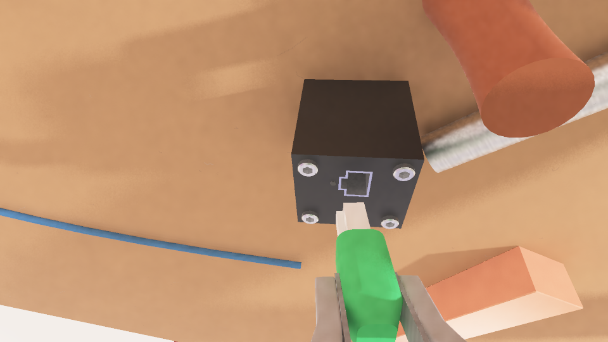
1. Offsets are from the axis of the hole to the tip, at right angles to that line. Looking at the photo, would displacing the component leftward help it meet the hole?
No
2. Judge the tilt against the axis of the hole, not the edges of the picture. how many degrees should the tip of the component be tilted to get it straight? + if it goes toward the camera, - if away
+15°
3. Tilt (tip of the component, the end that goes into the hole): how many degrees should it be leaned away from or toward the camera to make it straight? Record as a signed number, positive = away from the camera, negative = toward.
-15°
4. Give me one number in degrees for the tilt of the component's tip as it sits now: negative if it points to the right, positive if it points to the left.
+7°
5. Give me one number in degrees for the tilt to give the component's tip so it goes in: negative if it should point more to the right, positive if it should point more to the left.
-7°
